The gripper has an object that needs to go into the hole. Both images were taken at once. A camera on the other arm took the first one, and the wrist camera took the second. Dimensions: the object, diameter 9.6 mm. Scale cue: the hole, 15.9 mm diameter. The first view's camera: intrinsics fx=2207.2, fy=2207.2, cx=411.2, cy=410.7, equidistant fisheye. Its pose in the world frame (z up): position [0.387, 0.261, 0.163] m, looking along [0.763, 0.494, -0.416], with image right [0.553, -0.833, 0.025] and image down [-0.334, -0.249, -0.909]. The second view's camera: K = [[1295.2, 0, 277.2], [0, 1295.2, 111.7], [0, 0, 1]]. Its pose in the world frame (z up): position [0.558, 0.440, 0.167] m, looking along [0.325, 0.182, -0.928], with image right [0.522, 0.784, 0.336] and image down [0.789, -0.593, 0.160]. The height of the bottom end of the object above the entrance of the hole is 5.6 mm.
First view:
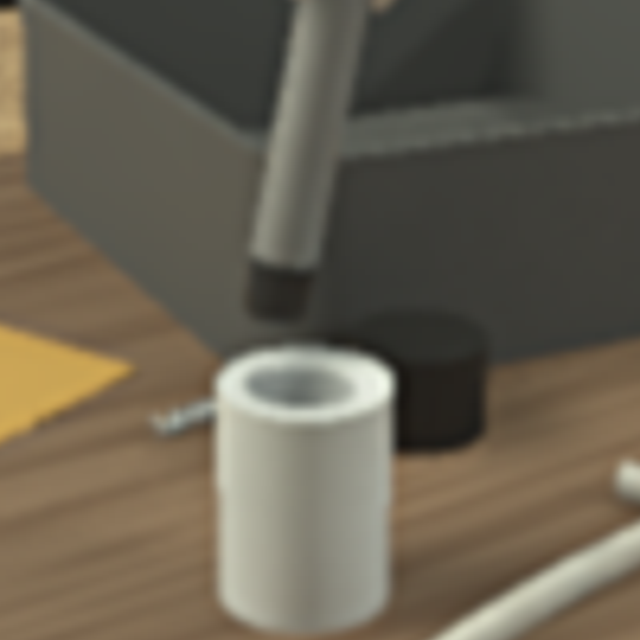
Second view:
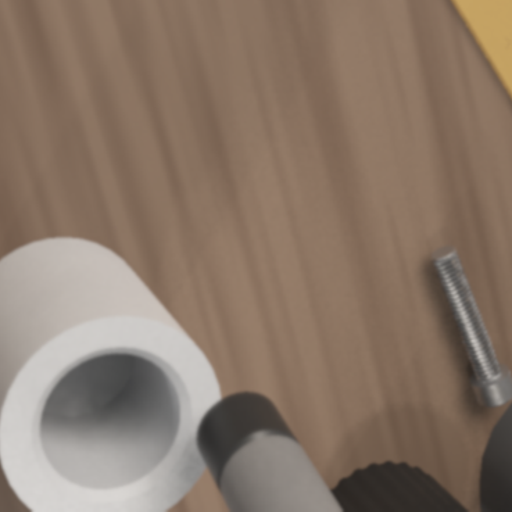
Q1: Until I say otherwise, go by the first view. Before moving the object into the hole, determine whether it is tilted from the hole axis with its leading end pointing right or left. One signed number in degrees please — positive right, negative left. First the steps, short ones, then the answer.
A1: Leading end at [272, 317]
30 mm back along its center line: [310, 121]
If it were straight, that would be at [272, 122]
The difference has a component of 37.8 px right
At about 6.99 px/mm, that's 37.8 / 6.99 = 5.4 mm
Its back end leans asin(5.4 / 30) = 10° that way, so its leading end points left
Answer: -10
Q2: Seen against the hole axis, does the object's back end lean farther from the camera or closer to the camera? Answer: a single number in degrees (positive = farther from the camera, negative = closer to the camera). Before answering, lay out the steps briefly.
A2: If it were straight, the object would be seen about 68° from end-on
It's seen about 73° from end-on
Its back end leans 73 - 68 = 5° farther from the camera, so its leading end points closer to the camera
Answer: 5
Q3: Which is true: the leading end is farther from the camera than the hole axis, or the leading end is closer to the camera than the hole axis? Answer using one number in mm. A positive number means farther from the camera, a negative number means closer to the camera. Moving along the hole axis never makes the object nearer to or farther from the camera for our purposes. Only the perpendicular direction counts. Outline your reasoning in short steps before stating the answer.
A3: The first view: leading end at [272, 317], hole at [304, 383]
The second view: leading end at [235, 424], hole at [113, 425]
Let g be the gap along the axis, d the offset away from the first view's camera, and s the offset to the right in the first view
s ≈ -4.7 mm
In the first view it looks 9.7 mm out along the axis: 0.91 g + 0.41 d = 9.7
In the second view it looks 11.3 mm across the axis (right is positive): 0.7 d - 0.72 s = 11.3
Solving: g = 5.6 mm, d = 11.3 mm
Answer: 11.3
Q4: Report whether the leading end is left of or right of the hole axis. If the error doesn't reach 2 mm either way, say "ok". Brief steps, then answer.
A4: Leading end at [272, 317], hole at [304, 383]
Gap along the axis ≈ 5.6 mm
Pushed straight in, it lands at [272, 352]
Its miss has a component of 32.4 px left
Scale that way ≈ 6.85 px/mm
Offset = 32.4 / 6.85 = 4.7 mm
Answer: Left
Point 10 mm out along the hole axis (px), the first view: [305, 318]
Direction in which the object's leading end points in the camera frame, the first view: [-0.20, 0.93, 0.31]
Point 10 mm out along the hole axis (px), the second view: [134, 462]
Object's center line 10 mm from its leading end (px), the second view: [266, 479]
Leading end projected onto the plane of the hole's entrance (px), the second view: [220, 405]
